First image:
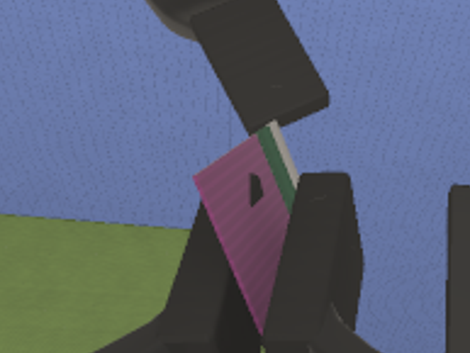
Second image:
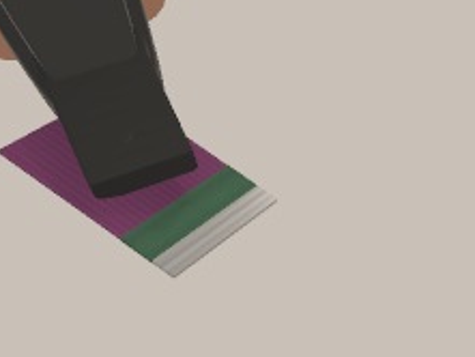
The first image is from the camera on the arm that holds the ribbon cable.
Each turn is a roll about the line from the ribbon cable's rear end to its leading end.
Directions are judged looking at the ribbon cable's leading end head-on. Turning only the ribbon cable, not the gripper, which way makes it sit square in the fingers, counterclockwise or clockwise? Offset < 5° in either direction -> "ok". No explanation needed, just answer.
counterclockwise

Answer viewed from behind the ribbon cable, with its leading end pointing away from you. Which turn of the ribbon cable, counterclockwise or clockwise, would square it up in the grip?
clockwise

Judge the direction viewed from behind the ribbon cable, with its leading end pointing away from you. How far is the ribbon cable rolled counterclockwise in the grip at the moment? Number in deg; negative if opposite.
18
